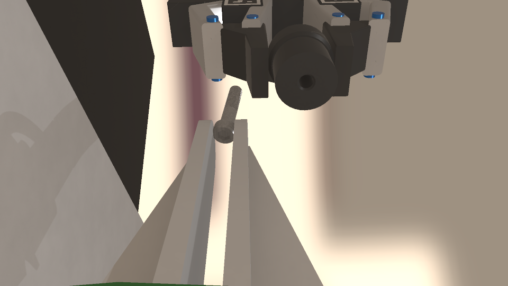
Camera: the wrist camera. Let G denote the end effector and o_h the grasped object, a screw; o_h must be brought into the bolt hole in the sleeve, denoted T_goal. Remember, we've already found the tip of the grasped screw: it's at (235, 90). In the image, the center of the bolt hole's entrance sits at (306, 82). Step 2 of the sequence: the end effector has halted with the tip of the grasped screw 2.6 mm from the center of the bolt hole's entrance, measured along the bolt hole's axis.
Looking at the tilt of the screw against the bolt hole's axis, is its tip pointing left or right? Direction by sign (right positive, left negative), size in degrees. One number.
8
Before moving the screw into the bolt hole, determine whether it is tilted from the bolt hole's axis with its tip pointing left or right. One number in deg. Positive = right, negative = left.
8
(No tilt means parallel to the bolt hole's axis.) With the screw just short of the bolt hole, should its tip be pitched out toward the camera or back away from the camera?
Back away from the camera
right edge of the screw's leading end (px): (242, 90)
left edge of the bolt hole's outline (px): (299, 83)
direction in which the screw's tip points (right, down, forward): [0.11, -0.63, 0.76]
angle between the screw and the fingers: 10°
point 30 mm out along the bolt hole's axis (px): (321, 133)
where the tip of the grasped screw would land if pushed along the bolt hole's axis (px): (236, 87)
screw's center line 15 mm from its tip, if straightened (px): (234, 114)
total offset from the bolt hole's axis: 22 mm
